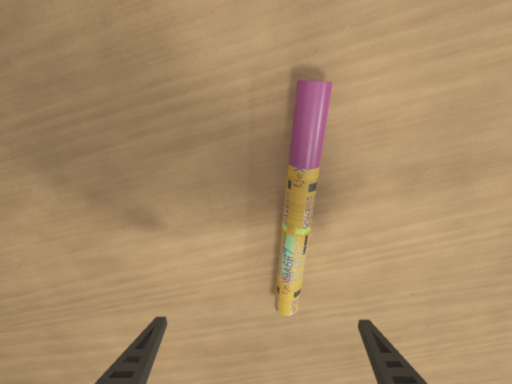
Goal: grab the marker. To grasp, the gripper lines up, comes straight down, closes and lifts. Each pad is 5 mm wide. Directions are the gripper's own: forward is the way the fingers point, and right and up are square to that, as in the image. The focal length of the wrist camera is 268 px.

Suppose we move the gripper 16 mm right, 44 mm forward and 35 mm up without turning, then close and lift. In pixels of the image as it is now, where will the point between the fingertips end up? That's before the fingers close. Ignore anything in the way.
(291, 210)

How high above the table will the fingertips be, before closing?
8 mm

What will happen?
It's held firmly, and lifts cleanly.
